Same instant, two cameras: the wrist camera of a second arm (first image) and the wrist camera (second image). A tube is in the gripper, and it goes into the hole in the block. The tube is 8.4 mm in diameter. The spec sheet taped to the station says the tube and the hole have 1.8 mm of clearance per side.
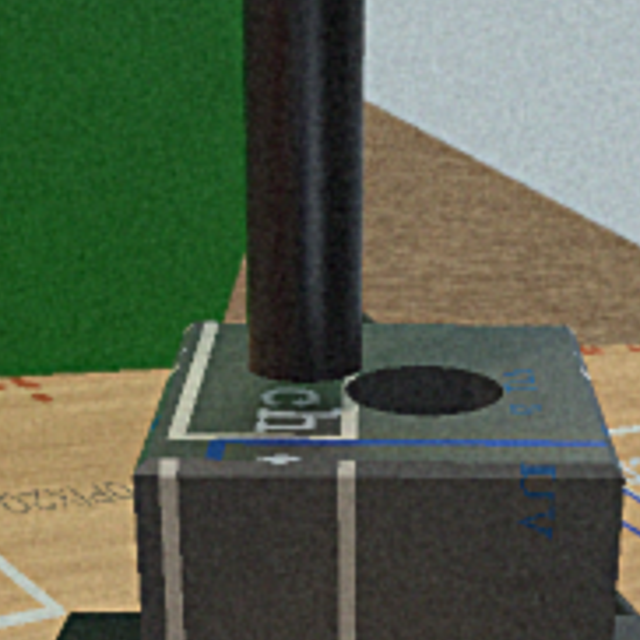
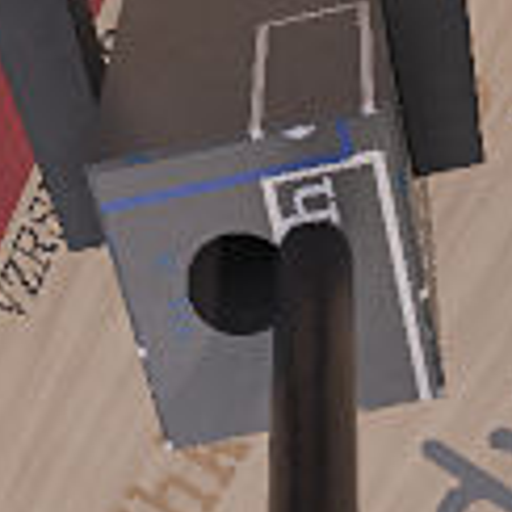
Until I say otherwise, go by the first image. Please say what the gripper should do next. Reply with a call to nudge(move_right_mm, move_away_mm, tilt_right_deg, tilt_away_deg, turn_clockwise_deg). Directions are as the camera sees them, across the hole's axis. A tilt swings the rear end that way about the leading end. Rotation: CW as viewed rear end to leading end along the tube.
nudge(8.9, 2.1, 0, -2, 0)
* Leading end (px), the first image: (304, 367)
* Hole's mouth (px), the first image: (424, 389)
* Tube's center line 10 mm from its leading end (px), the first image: (304, 230)
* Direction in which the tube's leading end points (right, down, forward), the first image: [-0.01, 0.92, 0.40]
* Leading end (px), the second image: (314, 259)
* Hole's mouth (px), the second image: (240, 285)
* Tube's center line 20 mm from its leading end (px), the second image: (314, 350)
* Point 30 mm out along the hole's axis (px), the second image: (230, 415)
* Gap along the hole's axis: 2.4 mm
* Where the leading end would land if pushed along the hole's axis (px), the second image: (314, 249)
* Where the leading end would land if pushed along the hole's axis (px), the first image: (305, 398)
